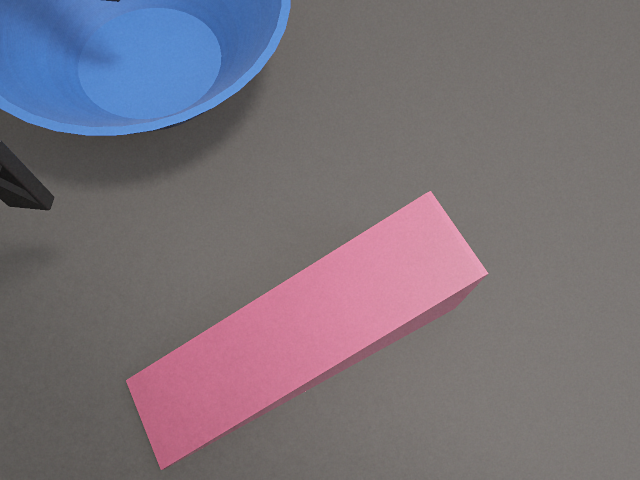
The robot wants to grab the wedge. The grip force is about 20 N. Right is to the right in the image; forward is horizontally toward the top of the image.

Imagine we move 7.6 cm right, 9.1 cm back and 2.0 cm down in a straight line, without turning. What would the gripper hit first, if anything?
The bowl
